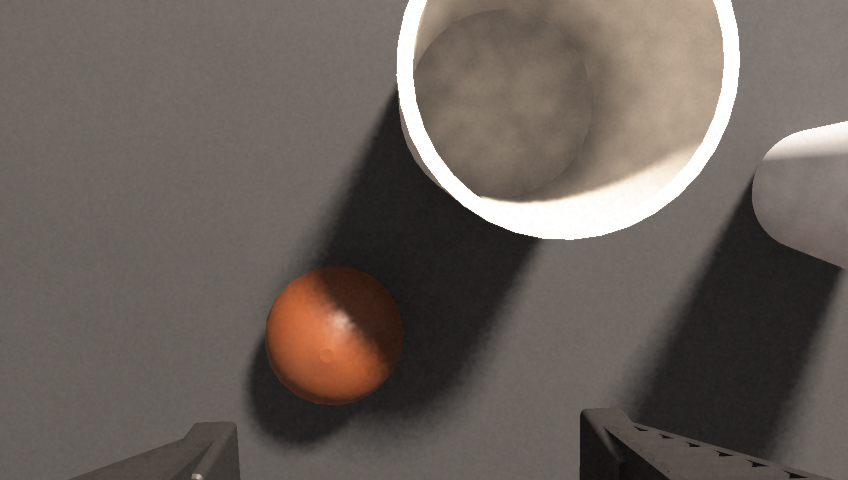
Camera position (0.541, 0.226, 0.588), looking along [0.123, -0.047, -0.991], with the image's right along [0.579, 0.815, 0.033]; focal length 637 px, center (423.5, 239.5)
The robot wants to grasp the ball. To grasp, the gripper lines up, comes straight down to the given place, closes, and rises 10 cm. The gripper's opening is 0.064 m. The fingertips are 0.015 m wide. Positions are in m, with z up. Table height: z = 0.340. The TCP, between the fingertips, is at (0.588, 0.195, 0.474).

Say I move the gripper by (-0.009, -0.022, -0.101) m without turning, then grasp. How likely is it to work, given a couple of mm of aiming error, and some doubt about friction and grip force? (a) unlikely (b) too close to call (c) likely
b

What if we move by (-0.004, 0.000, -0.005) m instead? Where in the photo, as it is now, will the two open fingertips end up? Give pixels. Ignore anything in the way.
(233, 437) and (560, 425)
